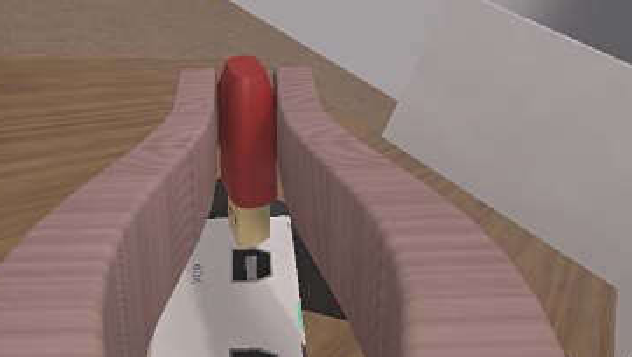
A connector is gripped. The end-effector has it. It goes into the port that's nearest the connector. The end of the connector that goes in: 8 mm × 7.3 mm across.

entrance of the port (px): x=251, y=264
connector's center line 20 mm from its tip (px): x=247, y=154
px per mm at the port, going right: 4.7
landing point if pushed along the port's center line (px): x=250, y=249

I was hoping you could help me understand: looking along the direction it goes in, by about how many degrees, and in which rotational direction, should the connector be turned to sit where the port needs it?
18.1° clockwise

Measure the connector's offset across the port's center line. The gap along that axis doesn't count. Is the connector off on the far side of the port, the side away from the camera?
Yes

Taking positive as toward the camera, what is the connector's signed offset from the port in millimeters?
-4 mm

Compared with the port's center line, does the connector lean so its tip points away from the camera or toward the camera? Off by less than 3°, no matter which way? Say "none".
none

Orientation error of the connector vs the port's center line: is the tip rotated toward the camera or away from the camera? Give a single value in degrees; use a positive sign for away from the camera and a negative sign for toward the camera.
0.0

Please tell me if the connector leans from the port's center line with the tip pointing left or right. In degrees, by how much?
0.0°
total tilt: 0.0°
